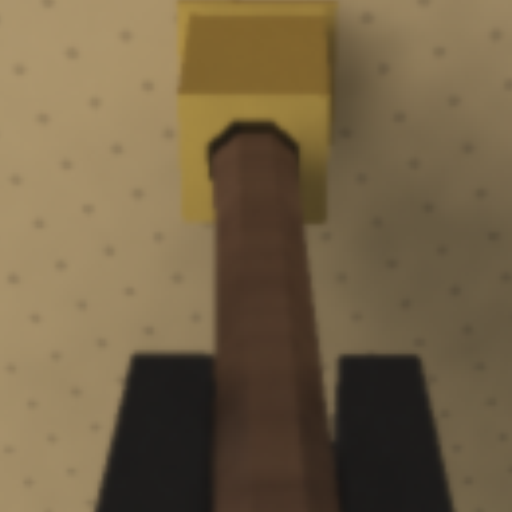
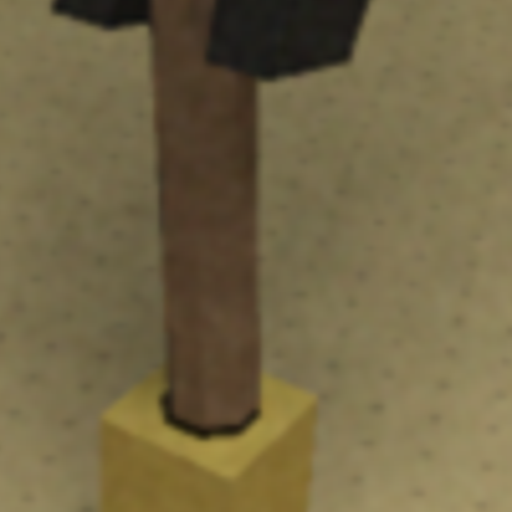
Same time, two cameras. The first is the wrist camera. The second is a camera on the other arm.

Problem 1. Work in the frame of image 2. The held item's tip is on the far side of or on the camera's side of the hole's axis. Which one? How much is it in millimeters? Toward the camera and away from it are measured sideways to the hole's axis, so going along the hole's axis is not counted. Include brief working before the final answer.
Image 2: tip at [214, 399], hole at [209, 406]
Image 1: tip at [254, 170], hole at [253, 161]
Let g be the gap along the axis, d the offset away from image 2's camera, and s the offset to the right in image 2
s ≈ 0.5 mm
In image 2 it looks 1.0 mm out along the axis: 0.78 g + 0.62 d = 1.0
In image 1 it looks 0.1 mm across the axis (right is positive): 0.57 d - 0.82 s = 0.1
Solving: g = 0.6 mm, d = 0.9 mm
Answer: far side, 0.9 mm
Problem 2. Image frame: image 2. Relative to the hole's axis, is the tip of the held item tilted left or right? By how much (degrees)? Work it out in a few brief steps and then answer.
Tip at [214, 399]
50 mm back along its center line: [203, 55]
If it were straight, that would be at [229, 55]
The difference has a component of 25.6 px left
At about 8.75 px/mm, that's 25.6 / 8.75 = 2.9 mm
Its rear end leans asin(2.9 / 50) = 3° that way, so its tip points right
Answer: right, 3°
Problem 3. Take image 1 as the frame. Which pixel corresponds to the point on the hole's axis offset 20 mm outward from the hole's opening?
[250, 239]
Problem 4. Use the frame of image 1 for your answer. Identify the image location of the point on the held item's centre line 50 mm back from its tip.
[268, 392]
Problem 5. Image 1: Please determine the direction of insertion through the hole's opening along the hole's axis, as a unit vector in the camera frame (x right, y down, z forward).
[0.00, -0.54, 0.84]
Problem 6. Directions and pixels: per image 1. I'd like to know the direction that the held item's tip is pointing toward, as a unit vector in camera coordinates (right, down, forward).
[-0.05, -0.52, 0.85]
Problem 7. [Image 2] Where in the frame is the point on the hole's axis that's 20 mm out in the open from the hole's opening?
[215, 281]
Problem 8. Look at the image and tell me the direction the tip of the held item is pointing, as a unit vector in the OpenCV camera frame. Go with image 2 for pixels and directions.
[0.06, 0.82, 0.56]
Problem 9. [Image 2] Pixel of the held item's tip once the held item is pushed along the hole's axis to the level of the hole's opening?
[214, 402]
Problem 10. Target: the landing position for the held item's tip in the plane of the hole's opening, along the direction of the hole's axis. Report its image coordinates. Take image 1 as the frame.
[254, 168]
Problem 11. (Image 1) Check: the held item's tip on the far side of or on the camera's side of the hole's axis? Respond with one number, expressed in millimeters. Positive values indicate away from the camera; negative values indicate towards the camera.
+1.1
